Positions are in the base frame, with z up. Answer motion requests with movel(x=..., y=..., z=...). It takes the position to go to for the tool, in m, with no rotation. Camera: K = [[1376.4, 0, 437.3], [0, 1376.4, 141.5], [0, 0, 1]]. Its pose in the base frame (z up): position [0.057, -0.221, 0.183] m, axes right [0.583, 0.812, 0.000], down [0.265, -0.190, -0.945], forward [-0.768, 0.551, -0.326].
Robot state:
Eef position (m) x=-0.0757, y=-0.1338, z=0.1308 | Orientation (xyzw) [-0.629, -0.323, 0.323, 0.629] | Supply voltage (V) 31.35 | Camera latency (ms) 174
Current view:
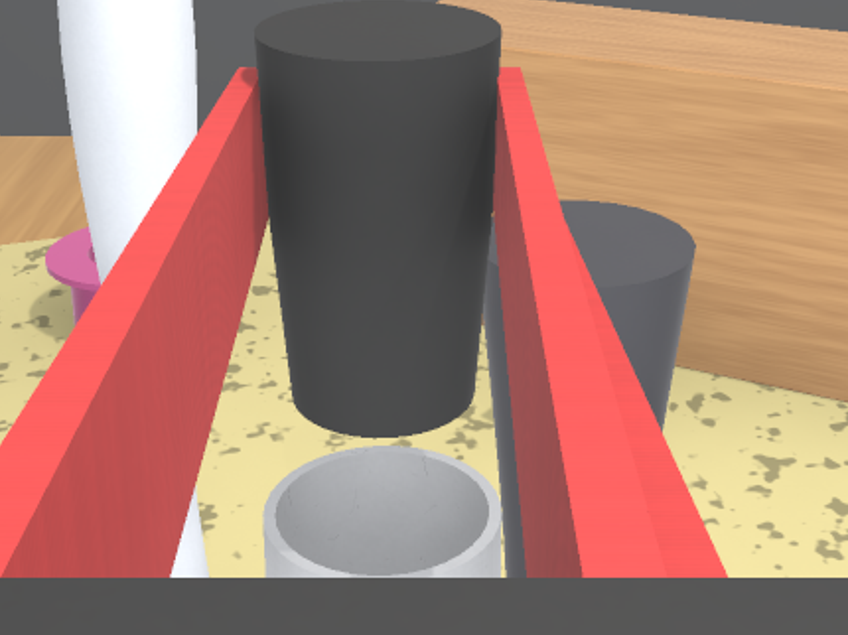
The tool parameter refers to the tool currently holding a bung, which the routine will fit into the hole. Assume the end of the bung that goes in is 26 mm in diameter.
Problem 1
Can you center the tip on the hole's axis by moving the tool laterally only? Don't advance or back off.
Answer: movel(x=-0.0725, y=-0.1363, z=0.1308)
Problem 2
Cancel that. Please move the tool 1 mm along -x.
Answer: movel(x=-0.0767, y=-0.1338, z=0.1308)
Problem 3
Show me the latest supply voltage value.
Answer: 31.35 V
